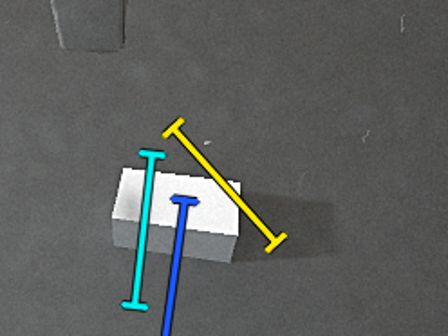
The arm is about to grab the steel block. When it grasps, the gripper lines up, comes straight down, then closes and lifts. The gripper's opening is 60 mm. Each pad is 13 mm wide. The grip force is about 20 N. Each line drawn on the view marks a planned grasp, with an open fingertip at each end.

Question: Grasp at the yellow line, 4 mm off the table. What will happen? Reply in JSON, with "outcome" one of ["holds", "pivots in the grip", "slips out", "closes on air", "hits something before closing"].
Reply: {"outcome": "slips out"}
